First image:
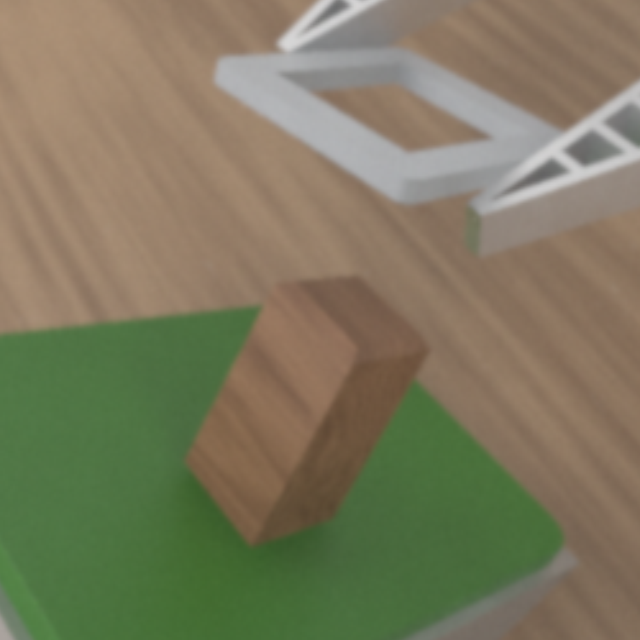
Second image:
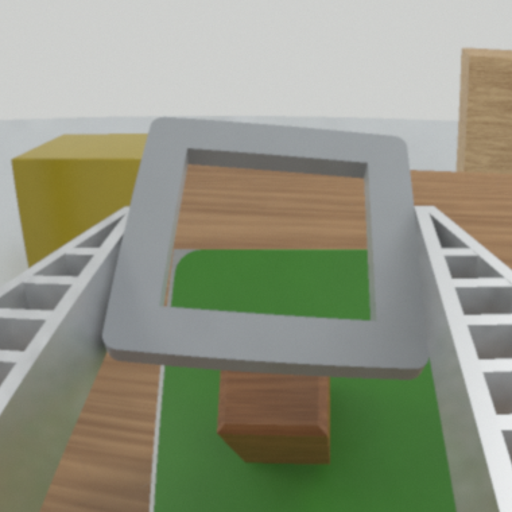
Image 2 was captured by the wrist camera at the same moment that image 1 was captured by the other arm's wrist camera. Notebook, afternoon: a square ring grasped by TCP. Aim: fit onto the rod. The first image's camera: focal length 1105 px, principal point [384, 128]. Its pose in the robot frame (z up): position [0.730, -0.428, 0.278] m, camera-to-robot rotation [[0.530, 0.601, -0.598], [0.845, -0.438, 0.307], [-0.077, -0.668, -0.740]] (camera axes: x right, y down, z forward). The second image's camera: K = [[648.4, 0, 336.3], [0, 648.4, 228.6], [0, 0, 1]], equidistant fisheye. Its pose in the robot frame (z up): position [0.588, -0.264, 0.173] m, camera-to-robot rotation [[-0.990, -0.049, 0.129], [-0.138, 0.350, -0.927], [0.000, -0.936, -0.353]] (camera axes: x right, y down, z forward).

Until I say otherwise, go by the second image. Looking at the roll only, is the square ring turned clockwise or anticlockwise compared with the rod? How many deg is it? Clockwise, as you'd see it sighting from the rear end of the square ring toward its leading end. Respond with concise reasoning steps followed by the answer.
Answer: Across its leading end, its midline runs from [130, 232] to [411, 253]
Matched to the rod, that would run from [130, 232] to [411, 253]
So it's rolled about 0°
Answer: 0°
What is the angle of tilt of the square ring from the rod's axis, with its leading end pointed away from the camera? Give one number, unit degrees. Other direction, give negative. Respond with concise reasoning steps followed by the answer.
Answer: Leading end at [271, 242]
10 mm back along its center line: [275, 205]
If it were straight, that would be at [266, 213]
The difference has a component of 6.2 px further from the camera
At about 5.44 px/mm, that's 6.2 / 5.44 = 1.1 mm
Its rear end leans asin(1.1 / 10) = 6° that way, so its leading end points nearer to the camera
Answer: -6
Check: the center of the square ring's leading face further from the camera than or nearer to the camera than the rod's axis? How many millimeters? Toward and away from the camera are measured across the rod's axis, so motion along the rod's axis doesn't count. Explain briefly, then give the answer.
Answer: The second image: leading end at [271, 242], rod at [272, 379]
The first image: leading end at [398, 125], rod at [358, 309]
Let g be the gap along the axis, d the offset away from the second image's camera, and s the offset to the right in the second image
s ≈ 6.5 mm
In the second image it looks 22.0 mm out along the axis: 0.28 g + 0.96 d - 0.08 s = 22.0
In the first image it looks 31.9 mm out along the axis: 0.89 g - 0.43 d + 0.12 s = 31.9
Solving: g = 40.6 mm, d = 11.6 mm
Answer: 11.6 mm further
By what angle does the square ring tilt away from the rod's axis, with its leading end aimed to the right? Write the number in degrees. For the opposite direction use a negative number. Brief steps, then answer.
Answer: Leading end at [271, 242]
10 mm back along its center line: [275, 205]
If it were straight, that would be at [266, 213]
The difference has a component of 11.1 px to the right
At about 6.31 px/mm, that's 11.1 / 6.31 = 1.8 mm
Its rear end leans asin(1.8 / 10) = 10° that way, so its leading end points to the left
Answer: -10
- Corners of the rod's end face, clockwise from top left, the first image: [292, 281], [359, 275], [423, 336], [357, 347]
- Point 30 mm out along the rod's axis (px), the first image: [427, 183]
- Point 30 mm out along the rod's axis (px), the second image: [257, 335]
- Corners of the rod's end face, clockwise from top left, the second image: [229, 336], [319, 337], [318, 425], [224, 423]
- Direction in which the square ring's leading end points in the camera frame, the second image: [-0.14, 0.60, 0.78]
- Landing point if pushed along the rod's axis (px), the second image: [287, 324]
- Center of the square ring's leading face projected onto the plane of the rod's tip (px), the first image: [304, 304]
